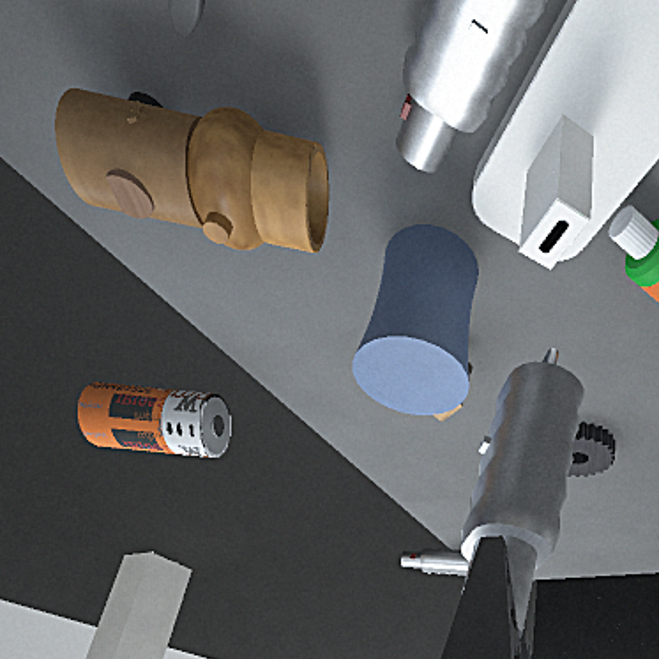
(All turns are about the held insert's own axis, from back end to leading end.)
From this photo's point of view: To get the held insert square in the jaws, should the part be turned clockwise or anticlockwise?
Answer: Anticlockwise
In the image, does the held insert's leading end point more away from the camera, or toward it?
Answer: Away
